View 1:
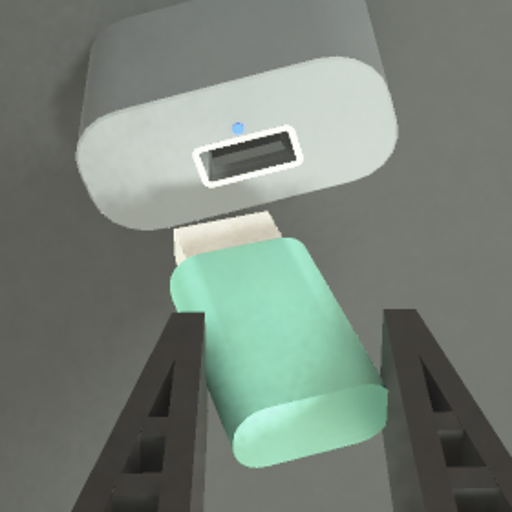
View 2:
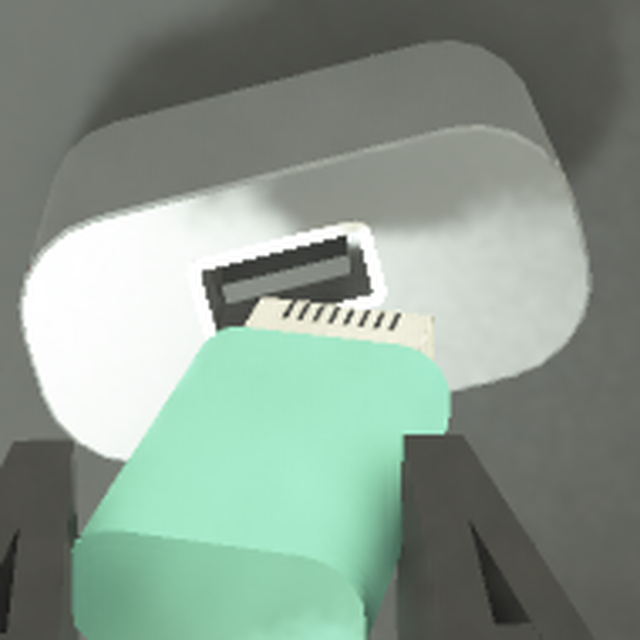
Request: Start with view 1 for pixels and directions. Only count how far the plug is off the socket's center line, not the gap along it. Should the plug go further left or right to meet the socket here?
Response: right
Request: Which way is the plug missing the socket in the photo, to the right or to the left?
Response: It's missing it to the left.
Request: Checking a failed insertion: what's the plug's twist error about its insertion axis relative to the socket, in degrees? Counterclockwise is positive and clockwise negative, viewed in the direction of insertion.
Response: -15°
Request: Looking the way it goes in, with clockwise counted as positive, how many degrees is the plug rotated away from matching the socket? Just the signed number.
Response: +15
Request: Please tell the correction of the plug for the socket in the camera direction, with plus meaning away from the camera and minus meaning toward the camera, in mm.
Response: -1.7 mm
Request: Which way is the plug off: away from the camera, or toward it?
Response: away
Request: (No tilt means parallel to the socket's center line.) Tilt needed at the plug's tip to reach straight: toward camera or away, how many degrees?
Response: Toward, 3°
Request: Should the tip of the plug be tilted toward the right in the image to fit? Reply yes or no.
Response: yes
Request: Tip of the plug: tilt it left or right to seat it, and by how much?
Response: Right by 15°
